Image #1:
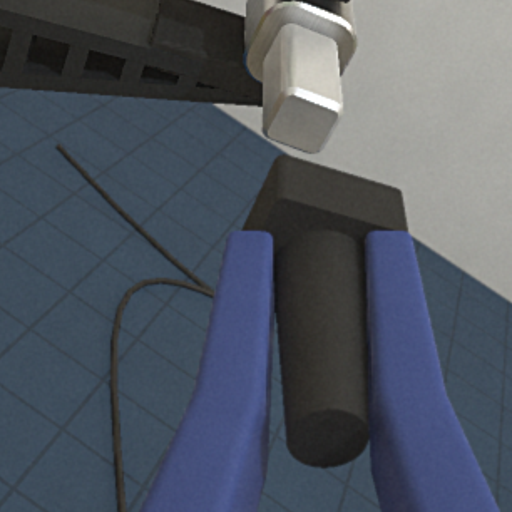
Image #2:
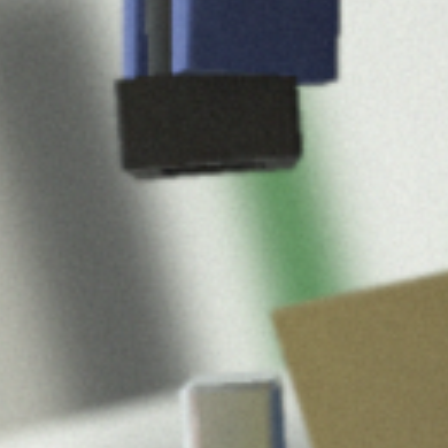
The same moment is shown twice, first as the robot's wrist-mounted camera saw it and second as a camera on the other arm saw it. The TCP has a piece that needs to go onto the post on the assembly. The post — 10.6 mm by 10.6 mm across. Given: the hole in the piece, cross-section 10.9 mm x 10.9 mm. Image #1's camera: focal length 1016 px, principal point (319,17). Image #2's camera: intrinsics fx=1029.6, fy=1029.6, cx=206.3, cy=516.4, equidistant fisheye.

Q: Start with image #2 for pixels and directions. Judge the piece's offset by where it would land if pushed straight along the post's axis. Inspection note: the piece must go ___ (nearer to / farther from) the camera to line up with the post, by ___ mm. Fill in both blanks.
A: Nearer to, 1.4 mm
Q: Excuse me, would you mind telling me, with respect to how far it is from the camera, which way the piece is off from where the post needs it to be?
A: Too far from the camera
